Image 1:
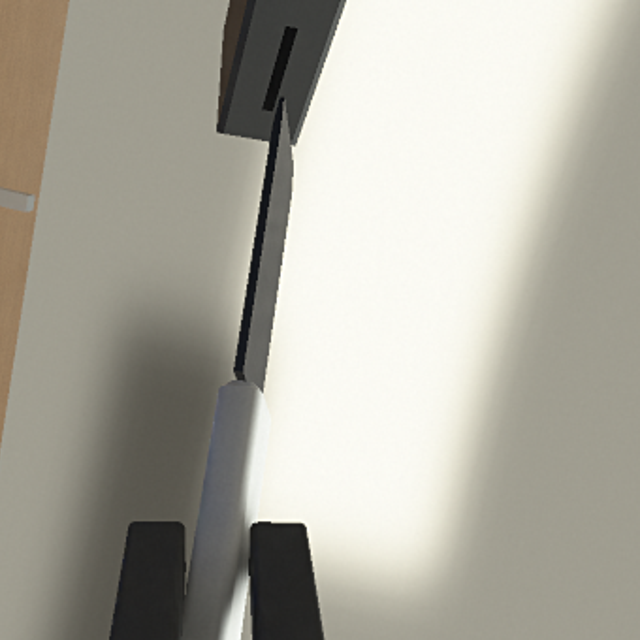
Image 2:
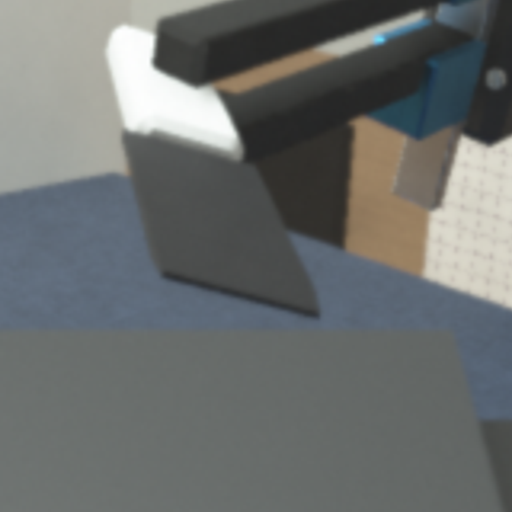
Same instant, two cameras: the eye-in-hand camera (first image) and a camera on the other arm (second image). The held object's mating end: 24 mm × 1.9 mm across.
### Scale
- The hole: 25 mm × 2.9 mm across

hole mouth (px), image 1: [279, 71]
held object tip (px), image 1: [287, 132]
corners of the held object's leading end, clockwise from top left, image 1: [279, 96], [284, 96], [293, 165], [289, 165]
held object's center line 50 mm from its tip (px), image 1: [256, 333]
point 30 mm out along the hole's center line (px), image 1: [276, 166]
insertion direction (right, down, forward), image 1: [0.05, -0.90, 0.43]
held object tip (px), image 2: [242, 296]
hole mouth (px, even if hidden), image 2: [205, 398]
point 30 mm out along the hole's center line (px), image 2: [207, 284]
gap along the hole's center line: 24.2 mm
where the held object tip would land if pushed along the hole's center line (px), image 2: [244, 389]
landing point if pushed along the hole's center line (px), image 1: [288, 55]
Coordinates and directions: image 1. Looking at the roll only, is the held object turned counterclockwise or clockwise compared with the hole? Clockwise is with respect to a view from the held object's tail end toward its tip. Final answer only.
counterclockwise
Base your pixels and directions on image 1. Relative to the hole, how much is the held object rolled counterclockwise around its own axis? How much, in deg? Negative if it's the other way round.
19
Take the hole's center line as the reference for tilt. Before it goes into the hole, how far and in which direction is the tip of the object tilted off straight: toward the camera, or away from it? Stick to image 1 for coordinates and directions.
7° toward the camera
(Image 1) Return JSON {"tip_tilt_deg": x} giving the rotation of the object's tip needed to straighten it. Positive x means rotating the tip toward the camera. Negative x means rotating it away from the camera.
{"tip_tilt_deg": -7}
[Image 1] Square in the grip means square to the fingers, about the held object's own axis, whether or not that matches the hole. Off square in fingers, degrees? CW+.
-10°
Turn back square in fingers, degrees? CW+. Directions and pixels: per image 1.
+10°
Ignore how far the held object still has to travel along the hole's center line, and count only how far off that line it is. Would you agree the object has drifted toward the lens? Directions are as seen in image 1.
Yes
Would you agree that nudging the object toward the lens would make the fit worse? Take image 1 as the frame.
Yes
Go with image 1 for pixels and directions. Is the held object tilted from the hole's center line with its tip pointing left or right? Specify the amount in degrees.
right, 6 deg
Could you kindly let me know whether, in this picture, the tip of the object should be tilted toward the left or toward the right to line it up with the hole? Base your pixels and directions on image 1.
The tip should be tilted toward the left.
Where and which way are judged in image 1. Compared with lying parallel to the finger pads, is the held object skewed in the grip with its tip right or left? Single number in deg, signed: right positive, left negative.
8
